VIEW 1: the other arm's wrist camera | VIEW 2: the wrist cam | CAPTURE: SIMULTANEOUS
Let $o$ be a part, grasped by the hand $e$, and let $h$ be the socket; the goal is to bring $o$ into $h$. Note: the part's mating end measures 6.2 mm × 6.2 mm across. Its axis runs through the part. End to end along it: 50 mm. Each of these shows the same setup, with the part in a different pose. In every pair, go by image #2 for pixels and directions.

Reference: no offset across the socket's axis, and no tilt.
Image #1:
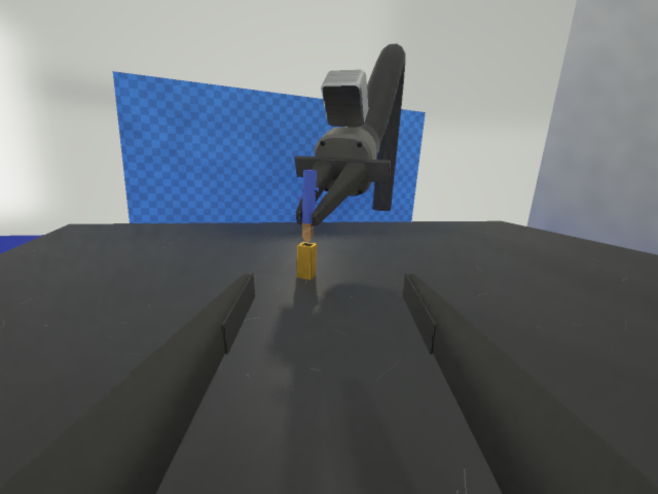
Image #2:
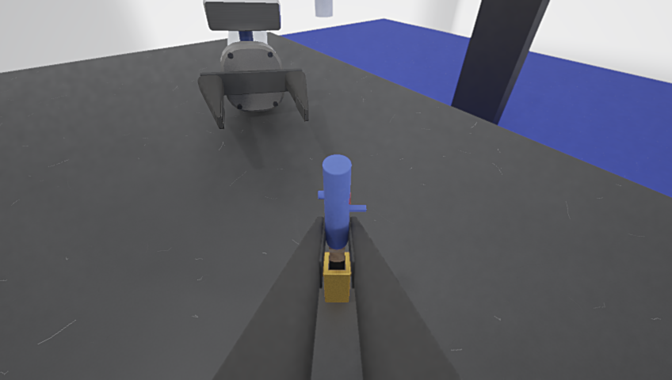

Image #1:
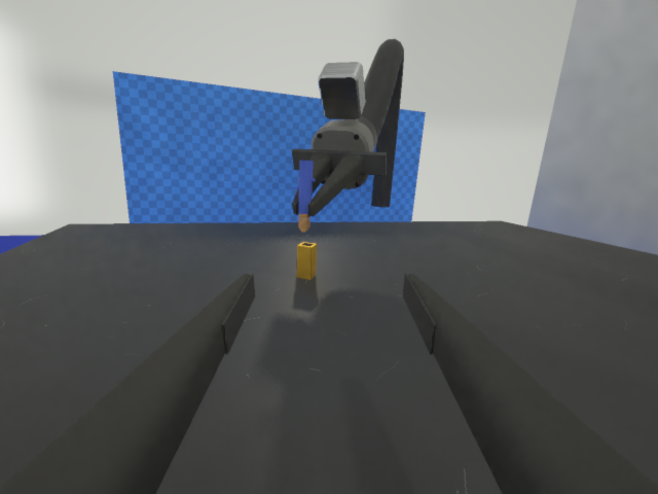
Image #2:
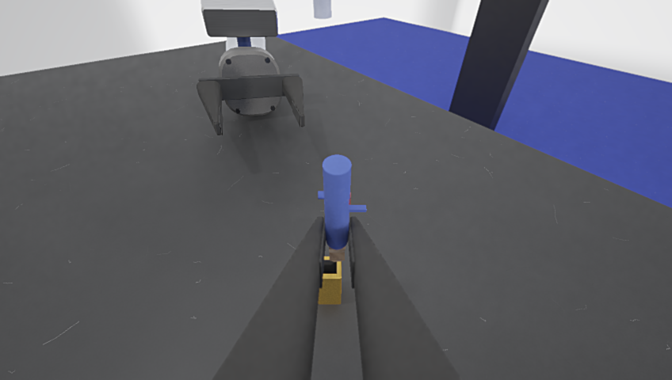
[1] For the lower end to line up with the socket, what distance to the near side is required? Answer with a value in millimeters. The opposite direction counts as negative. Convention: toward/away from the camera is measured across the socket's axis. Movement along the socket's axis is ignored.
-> -2.0

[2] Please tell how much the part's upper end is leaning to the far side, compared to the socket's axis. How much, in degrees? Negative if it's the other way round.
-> 0

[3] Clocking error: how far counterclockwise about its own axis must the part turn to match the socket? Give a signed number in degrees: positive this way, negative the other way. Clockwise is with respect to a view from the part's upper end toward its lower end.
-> 0

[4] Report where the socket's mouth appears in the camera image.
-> (328, 266)

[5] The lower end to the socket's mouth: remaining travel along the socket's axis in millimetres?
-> 8.7 mm

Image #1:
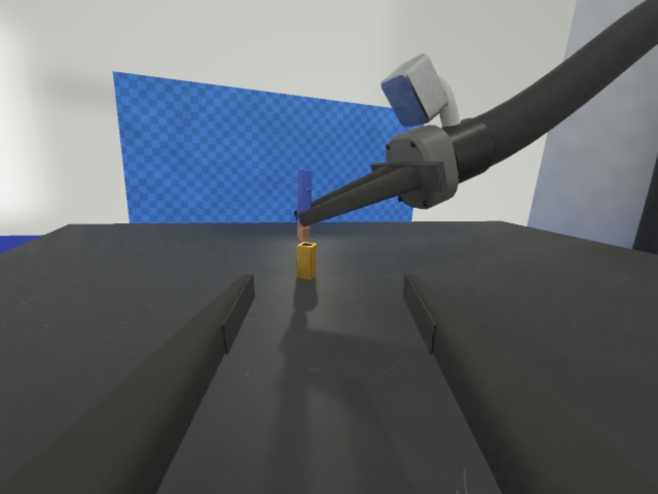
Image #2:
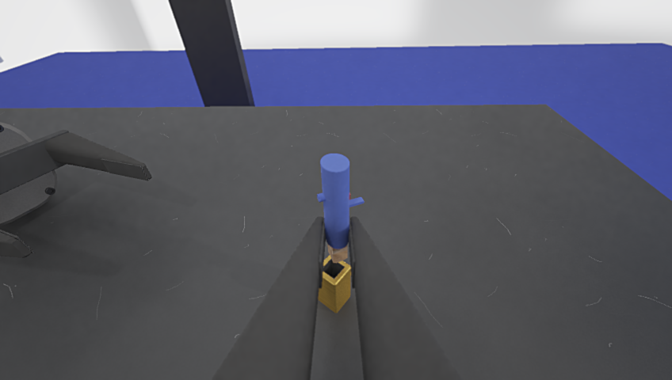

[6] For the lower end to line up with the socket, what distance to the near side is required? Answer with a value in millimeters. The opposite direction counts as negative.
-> 2.5

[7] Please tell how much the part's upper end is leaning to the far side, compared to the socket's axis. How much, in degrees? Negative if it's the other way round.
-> 0

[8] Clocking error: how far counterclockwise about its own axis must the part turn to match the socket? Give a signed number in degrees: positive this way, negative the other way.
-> 30

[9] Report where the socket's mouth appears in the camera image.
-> (332, 268)

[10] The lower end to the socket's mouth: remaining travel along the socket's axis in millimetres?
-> 2.5 mm

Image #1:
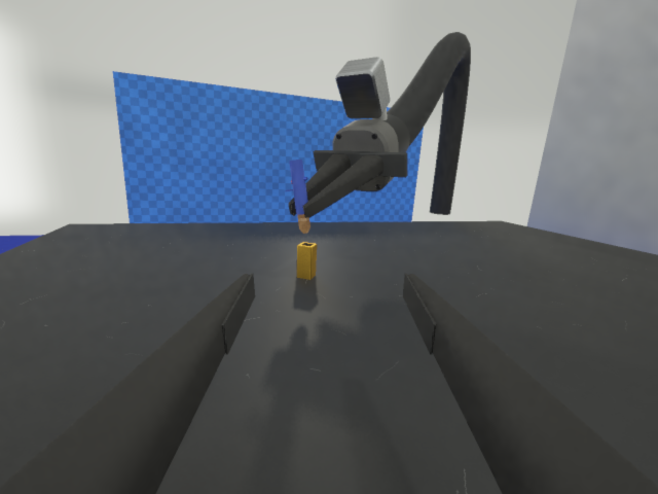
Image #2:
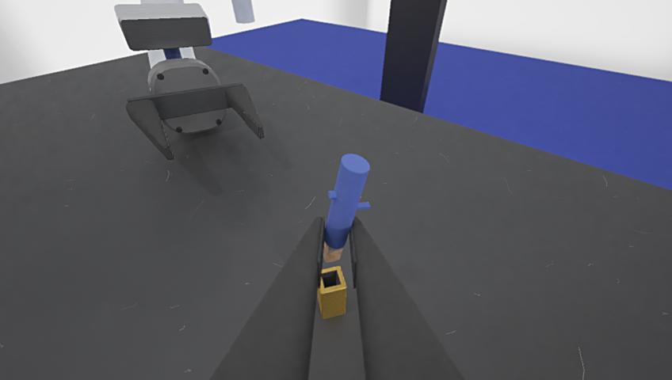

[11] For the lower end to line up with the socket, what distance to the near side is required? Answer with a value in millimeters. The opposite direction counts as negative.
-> 3.6

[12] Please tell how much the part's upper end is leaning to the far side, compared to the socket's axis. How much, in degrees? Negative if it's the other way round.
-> 2

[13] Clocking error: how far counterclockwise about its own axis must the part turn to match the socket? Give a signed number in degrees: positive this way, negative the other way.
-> -3

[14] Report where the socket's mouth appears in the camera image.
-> (330, 278)

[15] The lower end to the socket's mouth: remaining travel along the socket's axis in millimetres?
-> 9.2 mm

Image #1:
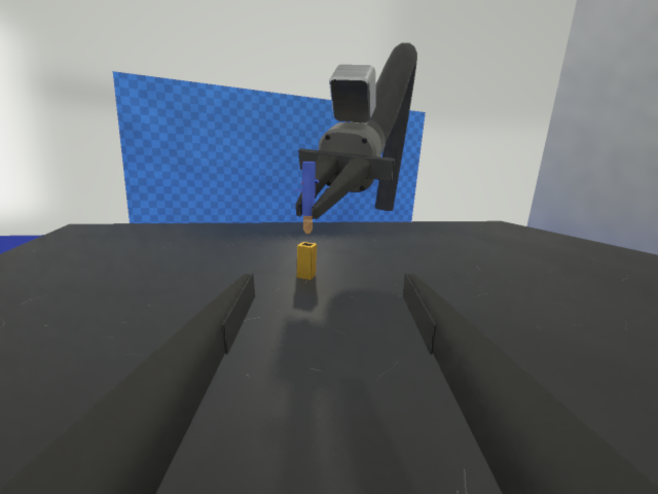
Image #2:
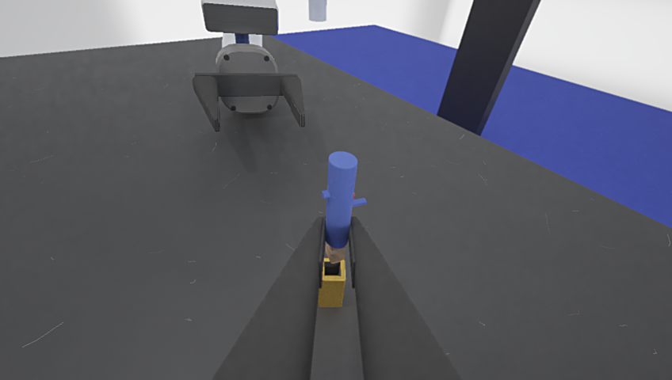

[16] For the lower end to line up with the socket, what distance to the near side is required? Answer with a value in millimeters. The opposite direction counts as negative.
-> -1.3

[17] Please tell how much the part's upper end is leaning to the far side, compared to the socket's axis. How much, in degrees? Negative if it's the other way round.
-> 3

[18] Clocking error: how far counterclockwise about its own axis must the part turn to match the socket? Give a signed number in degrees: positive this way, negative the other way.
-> -19

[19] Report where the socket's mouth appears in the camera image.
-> (332, 268)

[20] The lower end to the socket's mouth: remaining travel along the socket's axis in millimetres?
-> 8.0 mm
